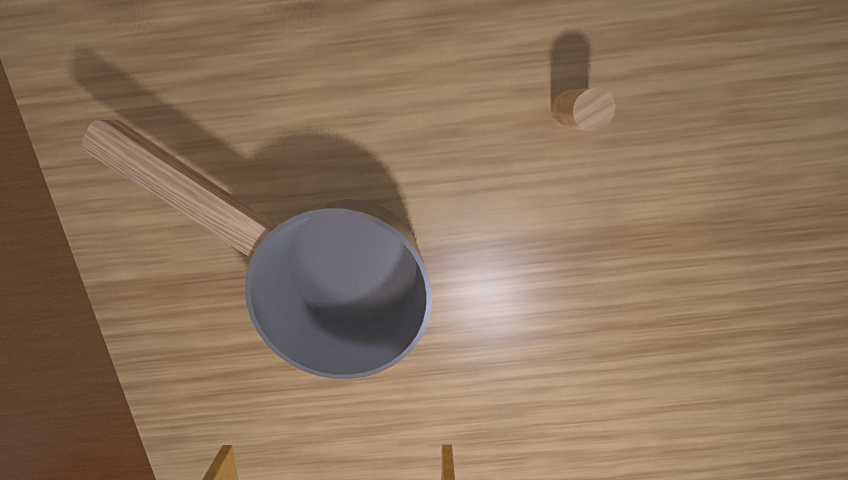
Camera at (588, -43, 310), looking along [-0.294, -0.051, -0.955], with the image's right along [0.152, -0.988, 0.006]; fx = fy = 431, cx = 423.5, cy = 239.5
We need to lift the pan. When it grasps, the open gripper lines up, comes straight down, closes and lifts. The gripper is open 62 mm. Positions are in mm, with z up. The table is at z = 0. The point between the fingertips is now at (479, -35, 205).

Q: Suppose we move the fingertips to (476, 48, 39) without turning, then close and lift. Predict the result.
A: It swings in the fingers, since they grip too far from its center of mass.

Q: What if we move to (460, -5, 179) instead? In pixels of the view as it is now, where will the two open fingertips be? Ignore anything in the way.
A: (185, 444) and (352, 443)

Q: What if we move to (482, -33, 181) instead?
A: (260, 408) and (433, 407)

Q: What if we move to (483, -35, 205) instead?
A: (238, 460) and (443, 460)

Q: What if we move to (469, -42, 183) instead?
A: (281, 445) and (453, 444)
